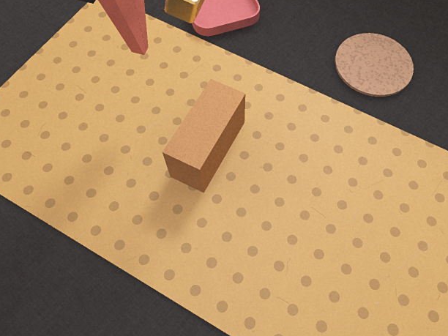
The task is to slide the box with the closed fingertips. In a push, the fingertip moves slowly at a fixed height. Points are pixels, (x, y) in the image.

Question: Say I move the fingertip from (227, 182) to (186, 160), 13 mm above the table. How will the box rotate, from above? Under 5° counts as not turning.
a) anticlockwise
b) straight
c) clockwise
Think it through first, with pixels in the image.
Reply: In the image, it goes mostly left.
The center of mass is at (207, 135). Projected to the push's height, it's at (208, 143).
The push's line passes below the center of mass.
Pushing left, below the center of mass, turns it clockwise.
Answer: c
